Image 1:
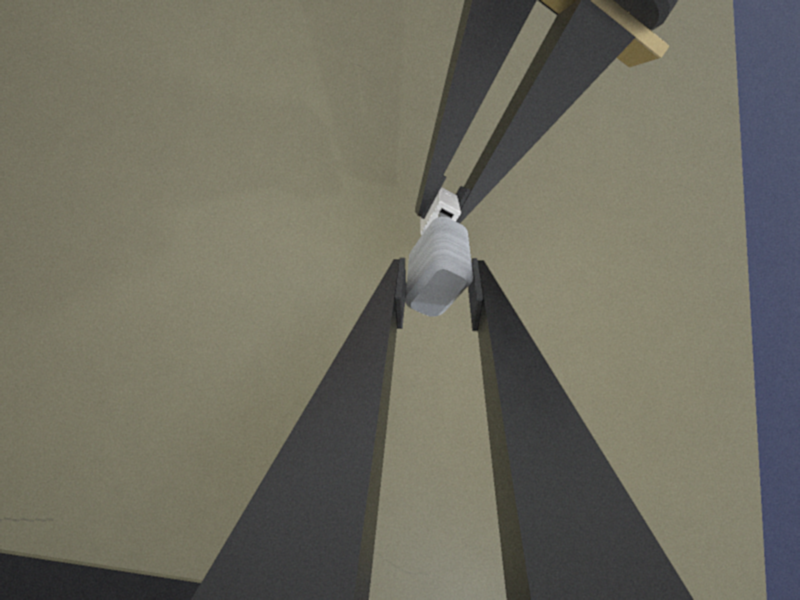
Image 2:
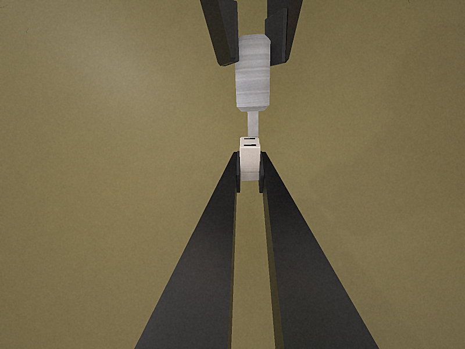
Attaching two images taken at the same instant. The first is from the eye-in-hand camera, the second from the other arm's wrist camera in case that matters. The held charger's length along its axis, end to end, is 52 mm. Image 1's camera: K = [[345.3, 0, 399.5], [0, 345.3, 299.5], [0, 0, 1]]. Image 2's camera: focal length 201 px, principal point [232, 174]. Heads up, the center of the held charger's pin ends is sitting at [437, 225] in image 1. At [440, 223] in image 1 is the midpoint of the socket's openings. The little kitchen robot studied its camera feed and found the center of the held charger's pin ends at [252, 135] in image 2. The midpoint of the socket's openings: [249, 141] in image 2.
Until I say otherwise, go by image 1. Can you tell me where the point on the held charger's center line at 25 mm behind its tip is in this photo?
[437, 254]
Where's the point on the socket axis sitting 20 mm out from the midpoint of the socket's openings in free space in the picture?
[442, 241]
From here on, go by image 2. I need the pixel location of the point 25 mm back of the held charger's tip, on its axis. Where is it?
[252, 93]
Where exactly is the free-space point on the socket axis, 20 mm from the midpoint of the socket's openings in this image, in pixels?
[250, 110]
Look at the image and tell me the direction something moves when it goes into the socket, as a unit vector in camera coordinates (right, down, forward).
[0.03, 0.88, 0.48]
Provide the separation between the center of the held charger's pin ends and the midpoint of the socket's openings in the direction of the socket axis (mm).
4
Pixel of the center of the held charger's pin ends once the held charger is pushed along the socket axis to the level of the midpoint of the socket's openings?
[252, 141]
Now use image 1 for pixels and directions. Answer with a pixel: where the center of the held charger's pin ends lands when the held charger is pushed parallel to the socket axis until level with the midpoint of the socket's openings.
[436, 221]
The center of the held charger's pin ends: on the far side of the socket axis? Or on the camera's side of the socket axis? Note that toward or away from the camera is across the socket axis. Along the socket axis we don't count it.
camera's side
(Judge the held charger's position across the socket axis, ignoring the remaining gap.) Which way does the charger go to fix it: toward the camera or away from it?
Away from the camera, 1 mm.
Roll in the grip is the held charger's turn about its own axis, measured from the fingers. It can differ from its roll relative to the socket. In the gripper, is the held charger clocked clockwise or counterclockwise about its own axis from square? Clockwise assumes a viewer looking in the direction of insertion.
clockwise
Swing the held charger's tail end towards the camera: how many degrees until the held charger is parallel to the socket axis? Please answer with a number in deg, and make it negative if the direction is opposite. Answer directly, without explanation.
6
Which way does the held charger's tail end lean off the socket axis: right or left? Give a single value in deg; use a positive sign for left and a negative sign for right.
3
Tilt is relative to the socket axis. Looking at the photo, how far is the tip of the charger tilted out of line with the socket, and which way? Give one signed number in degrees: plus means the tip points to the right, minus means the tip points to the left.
3°
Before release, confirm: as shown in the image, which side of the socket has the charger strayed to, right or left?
Left
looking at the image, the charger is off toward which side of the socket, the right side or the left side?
the left side
